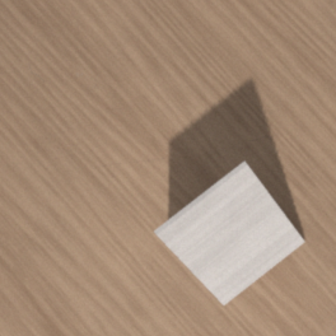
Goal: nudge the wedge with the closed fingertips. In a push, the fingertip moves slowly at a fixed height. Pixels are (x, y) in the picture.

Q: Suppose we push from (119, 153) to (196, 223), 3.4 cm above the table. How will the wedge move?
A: It slides, and turns counterclockwise by about 20° (seen from above).
